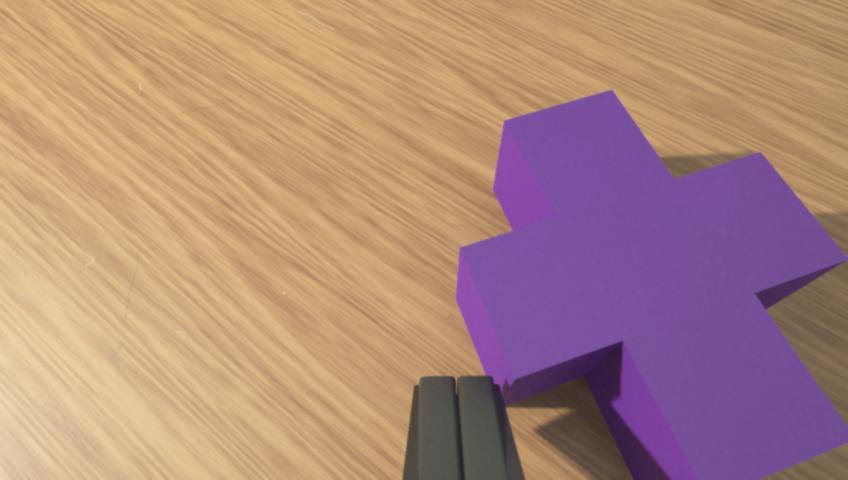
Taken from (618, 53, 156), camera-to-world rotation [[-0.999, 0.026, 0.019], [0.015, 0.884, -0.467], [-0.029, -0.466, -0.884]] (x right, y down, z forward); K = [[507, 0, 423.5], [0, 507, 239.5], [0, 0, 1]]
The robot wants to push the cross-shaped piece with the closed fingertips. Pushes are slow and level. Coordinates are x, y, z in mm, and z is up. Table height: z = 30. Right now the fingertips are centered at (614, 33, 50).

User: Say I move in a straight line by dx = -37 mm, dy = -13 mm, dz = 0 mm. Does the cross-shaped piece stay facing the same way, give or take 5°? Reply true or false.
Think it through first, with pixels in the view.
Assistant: The push goes from (456, 396) to (625, 330).
In the view, it goes mostly right.
The center of mass is at (627, 281). Projected to the push's height, it's at (633, 273).
The push's line passes below the center of mass.
Pushing right, below the center of mass, turns it counterclockwise.
Answer: false
